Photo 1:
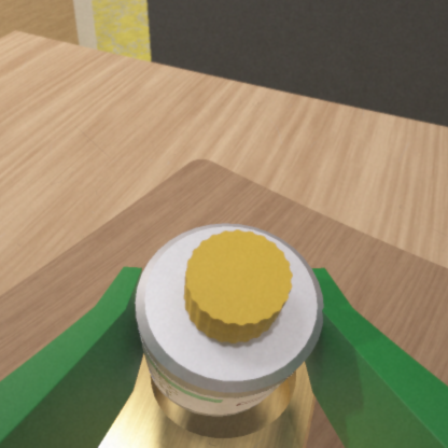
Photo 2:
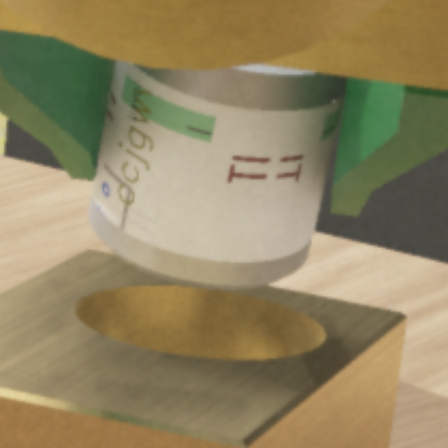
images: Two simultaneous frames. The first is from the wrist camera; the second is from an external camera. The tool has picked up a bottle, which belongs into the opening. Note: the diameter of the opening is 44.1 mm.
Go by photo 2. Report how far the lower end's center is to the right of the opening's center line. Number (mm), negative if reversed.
-2.2

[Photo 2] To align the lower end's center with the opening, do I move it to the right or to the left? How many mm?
2.2 mm right
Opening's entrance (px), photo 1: (223, 373)
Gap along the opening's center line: 14.3 mm
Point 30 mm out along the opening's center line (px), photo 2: (220, 155)

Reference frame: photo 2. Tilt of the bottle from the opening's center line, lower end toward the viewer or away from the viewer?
Away

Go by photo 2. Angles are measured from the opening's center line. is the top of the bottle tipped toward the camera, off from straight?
yes
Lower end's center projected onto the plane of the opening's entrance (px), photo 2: (188, 318)

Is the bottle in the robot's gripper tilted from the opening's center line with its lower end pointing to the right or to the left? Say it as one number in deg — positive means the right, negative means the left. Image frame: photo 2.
-4

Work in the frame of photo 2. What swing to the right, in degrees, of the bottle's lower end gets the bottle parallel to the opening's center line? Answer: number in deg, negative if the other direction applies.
4
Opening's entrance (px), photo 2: (200, 321)

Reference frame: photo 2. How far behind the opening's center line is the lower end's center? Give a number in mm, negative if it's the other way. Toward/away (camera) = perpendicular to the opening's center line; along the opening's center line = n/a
0.5
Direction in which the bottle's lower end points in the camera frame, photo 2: [-0.23, 0.88, 0.42]
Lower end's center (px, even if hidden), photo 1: (215, 352)
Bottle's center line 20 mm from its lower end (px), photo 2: (218, 138)
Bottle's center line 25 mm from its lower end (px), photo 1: (223, 326)
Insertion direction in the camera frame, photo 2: [-0.14, 0.96, 0.23]
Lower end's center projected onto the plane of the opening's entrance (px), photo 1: (215, 372)
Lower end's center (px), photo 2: (197, 240)

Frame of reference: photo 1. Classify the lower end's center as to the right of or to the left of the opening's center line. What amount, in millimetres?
2.2 mm left
